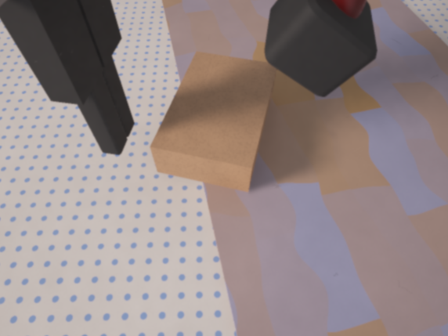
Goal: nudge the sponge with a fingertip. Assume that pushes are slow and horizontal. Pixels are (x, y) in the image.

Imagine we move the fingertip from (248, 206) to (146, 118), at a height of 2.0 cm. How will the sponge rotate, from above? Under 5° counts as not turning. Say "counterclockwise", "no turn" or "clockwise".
clockwise
